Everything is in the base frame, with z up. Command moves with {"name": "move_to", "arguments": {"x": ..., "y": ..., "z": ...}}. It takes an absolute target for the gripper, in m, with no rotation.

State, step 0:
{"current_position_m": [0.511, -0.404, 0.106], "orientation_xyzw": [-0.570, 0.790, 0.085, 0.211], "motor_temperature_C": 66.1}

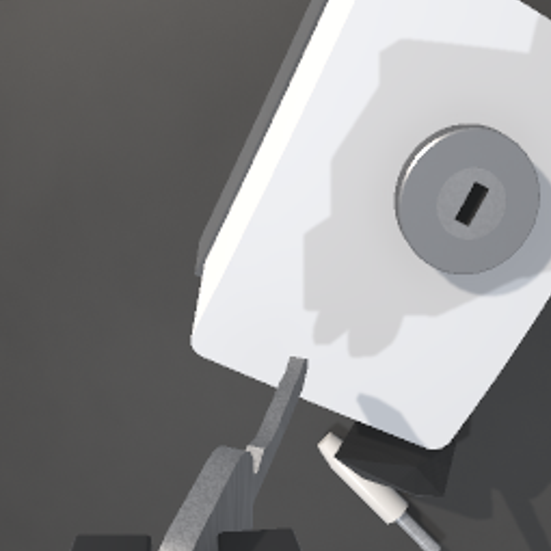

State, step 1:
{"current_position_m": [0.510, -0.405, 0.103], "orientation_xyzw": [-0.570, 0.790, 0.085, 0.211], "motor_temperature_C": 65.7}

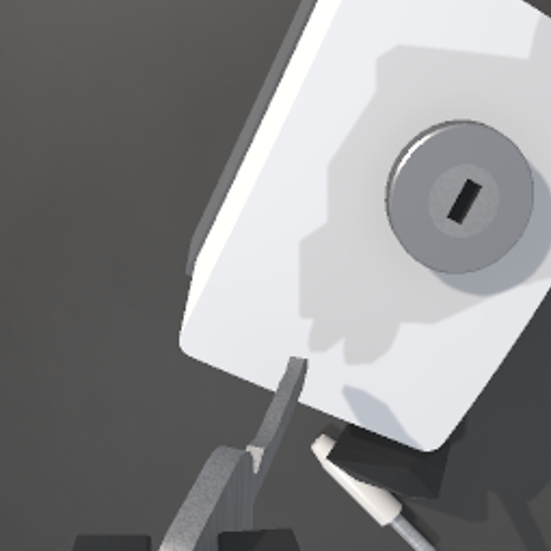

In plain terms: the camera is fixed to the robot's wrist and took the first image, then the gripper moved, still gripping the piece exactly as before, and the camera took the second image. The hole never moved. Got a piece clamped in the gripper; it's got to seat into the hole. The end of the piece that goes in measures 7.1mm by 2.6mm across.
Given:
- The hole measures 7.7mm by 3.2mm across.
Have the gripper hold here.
{"name": "move_to", "arguments": {"x": 0.510, "y": -0.405, "z": 0.103}}
